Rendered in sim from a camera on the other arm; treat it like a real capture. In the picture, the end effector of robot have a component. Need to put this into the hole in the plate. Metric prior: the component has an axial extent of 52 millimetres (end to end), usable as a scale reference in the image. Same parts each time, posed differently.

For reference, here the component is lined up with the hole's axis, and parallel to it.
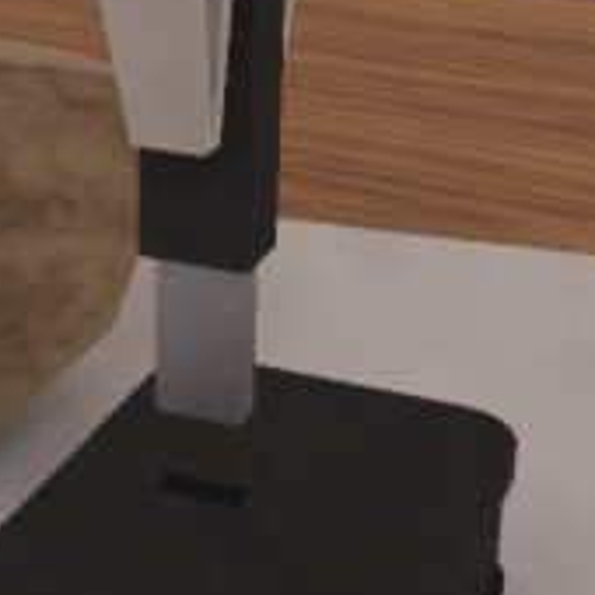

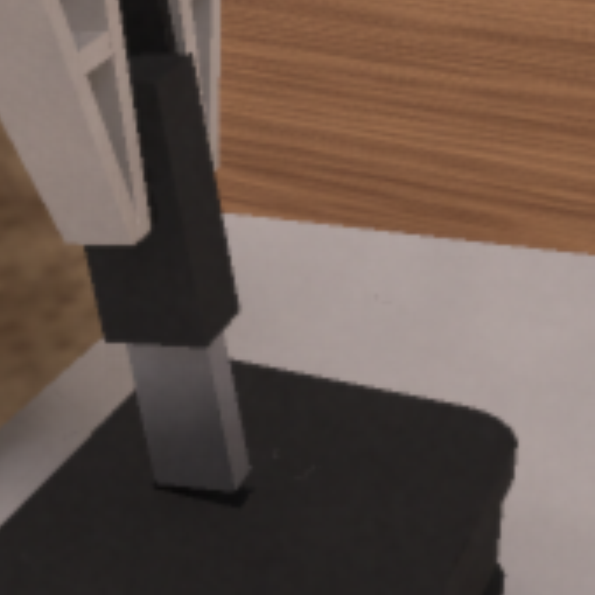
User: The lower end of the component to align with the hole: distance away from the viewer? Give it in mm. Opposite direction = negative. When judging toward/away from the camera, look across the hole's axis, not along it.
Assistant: -0.1
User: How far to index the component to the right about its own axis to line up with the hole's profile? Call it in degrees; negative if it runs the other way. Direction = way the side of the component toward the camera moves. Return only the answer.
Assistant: 3
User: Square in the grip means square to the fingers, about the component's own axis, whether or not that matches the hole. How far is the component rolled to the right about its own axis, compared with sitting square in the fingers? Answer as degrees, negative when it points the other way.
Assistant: 0
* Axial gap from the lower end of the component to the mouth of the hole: 1.2 mm

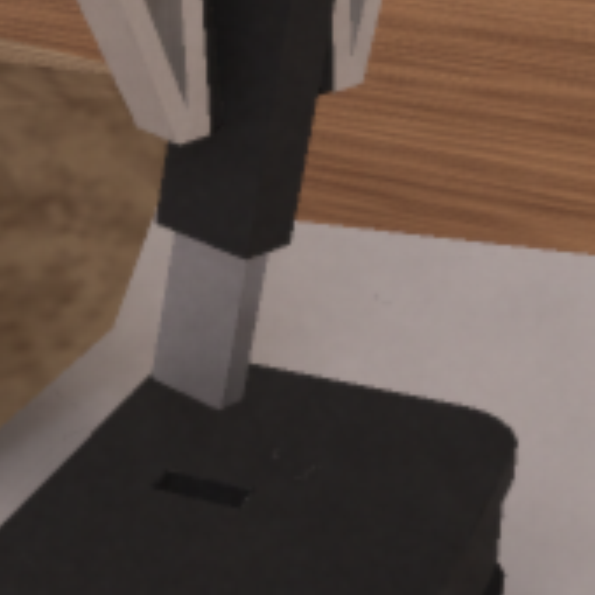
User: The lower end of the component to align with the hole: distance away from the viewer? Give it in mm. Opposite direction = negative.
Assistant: -6.8
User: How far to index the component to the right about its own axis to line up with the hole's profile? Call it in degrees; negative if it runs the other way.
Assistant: 15
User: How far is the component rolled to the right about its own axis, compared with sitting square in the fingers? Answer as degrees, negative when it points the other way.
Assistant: 18
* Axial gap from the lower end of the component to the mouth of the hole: 9.6 mm
